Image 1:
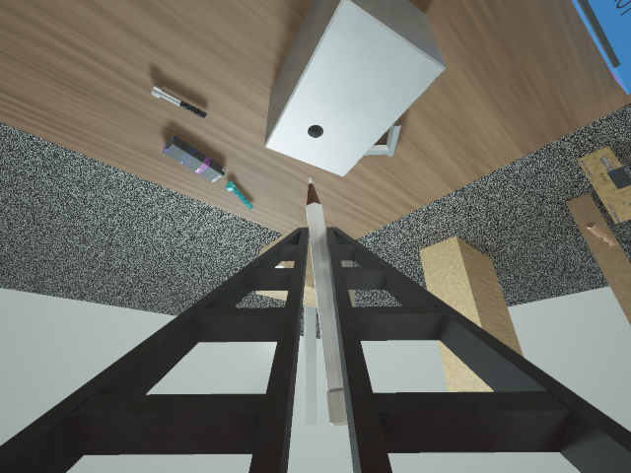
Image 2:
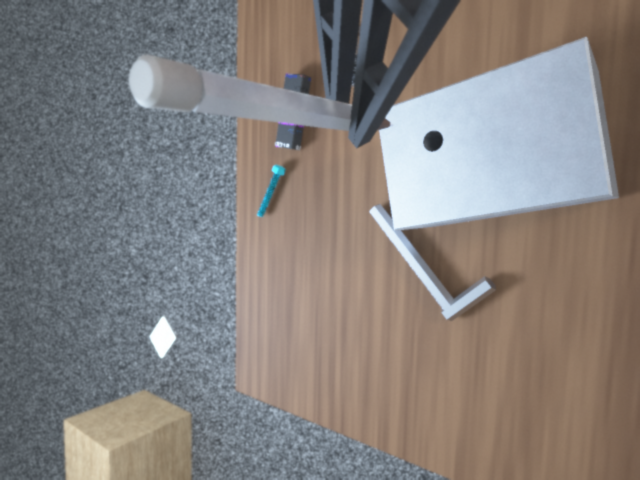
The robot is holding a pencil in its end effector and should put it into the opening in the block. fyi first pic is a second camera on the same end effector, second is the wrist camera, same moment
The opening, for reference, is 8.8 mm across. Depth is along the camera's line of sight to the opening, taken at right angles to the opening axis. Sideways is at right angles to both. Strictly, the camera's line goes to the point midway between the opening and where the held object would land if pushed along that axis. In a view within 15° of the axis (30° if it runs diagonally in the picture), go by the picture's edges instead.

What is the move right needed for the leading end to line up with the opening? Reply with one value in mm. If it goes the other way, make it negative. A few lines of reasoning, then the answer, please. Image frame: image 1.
Leading end at [309, 177], opening at [315, 131]
Gap along the axis ≈ 32.4 mm
Pushed straight in, it lands at [310, 132]
Its miss has a component of 5.5 px left
Scale that way ≈ 1.83 px/mm
Offset = 5.5 / 1.83 = 3.0 mm
So: 3.0
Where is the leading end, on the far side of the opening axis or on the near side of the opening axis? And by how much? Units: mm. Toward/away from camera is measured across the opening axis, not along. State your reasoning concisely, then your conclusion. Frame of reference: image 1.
Image 1: leading end at [309, 177], opening at [315, 131]
Image 2: leading end at [392, 125], opening at [433, 141]
Let g be the gap along the axis, d the offset away from image 1's camera, and s the offset to the right in image 1
s ≈ -3.0 mm
In image 1 it looks 21.4 mm out along the axis: 0.65 g + 0.76 d + 0.01 s = 21.4
In image 2 it looks -1.2 mm across the axis (down is positive): 0.86 d + 0.51 s = -1.2
Solving: g = 32.5 mm, d = 0.4 mm
So: 0.4 mm to the far side
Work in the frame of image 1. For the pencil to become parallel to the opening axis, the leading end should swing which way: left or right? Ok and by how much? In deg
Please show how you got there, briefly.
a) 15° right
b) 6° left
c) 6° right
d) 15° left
Leading end at [309, 177]
50 mm back along its center line: [322, 271]
If it were straight, that would be at [309, 272]
The difference has a component of 12.9 px right
At about 2.45 px/mm, that's 12.9 / 2.45 = 5.3 mm
Its back end leans asin(5.3 / 50) = 6° that way, so its leading end points left
So: c
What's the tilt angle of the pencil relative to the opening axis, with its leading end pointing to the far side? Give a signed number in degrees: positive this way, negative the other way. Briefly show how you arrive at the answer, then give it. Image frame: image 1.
Leading end at [309, 177]
50 mm back along its center line: [322, 271]
If it were straight, that would be at [309, 272]
The difference has a component of 0.1 px to the near side
At about 0.96 px/mm, that's 0.1 / 0.96 = 0.1 mm
Its back end leans asin(0.1 / 50) = 0° that way
So: 0
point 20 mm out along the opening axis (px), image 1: [315, 158]
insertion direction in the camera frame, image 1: [-0.01, -0.87, 0.50]
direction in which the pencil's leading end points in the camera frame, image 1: [-0.11, -0.86, 0.49]
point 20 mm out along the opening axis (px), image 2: [412, 134]
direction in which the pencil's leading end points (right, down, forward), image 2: [0.54, -0.15, 0.83]
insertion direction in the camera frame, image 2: [0.60, -0.07, 0.80]
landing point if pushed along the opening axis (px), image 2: [428, 136]
